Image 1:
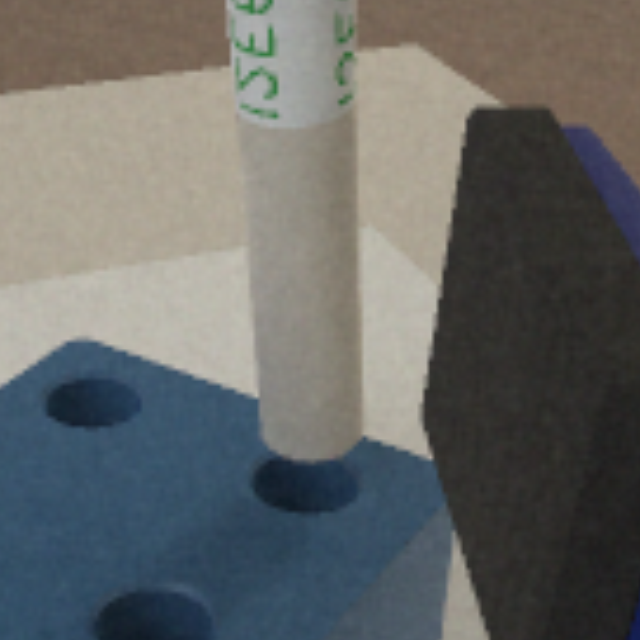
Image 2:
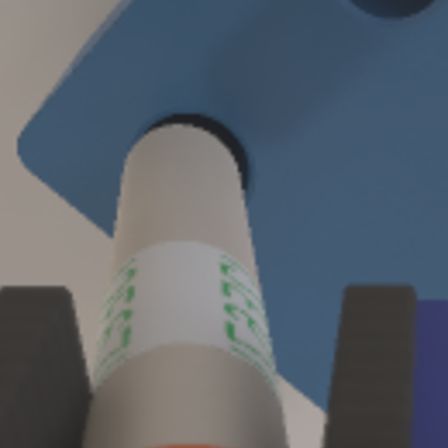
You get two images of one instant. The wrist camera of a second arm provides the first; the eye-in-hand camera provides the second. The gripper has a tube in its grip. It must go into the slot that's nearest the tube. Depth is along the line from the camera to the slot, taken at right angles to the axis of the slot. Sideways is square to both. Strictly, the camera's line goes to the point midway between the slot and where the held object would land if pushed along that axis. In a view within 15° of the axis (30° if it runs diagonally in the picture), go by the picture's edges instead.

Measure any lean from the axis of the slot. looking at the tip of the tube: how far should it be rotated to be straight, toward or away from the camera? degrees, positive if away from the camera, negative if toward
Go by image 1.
-6.6°
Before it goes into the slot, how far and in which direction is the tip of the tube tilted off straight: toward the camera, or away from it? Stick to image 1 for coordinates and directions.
6.6° away from the camera
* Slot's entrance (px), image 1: (304, 478)
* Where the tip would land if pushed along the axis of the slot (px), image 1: (309, 485)
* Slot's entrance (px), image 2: (192, 171)
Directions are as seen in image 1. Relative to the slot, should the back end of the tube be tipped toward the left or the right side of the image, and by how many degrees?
Toward the right side, 5.1 degrees
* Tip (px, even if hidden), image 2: (182, 181)
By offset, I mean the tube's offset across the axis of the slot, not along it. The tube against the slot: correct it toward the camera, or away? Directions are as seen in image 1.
away
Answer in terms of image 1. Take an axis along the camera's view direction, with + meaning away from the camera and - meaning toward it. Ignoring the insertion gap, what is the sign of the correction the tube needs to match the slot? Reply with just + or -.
+
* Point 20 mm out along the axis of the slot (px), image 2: (176, 221)
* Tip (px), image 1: (312, 432)
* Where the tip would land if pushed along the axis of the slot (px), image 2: (189, 158)
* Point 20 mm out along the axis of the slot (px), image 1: (311, 367)
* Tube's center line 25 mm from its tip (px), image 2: (183, 232)
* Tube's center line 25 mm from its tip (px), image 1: (305, 294)
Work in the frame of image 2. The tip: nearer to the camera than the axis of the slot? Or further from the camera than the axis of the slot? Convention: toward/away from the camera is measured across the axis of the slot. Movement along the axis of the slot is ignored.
Nearer
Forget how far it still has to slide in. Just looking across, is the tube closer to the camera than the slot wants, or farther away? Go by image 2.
closer
